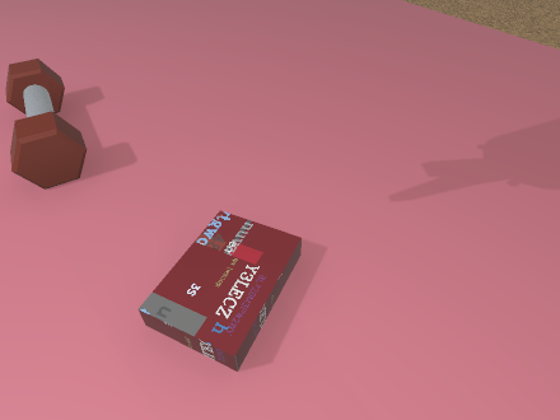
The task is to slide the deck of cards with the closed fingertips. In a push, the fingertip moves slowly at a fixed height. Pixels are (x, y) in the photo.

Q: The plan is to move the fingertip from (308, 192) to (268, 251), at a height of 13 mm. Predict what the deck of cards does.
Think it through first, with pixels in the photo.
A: In the photo, it goes mostly down.
The center of mass is at (227, 279).
The push's line passes right of the center of mass.
Pushing down, right of the center of mass, turns it clockwise.
Answer: It slides, and turns clockwise by about 5° (seen from above).
